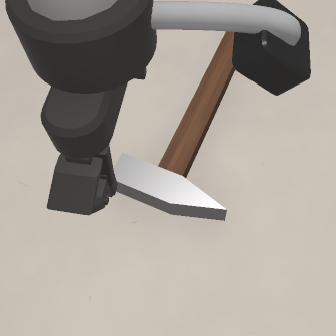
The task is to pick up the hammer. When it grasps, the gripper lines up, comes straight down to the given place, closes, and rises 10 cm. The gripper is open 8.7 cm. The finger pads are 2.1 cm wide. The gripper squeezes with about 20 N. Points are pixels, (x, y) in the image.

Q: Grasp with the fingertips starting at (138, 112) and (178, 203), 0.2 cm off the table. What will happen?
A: A finger hits the hammer on the way in.
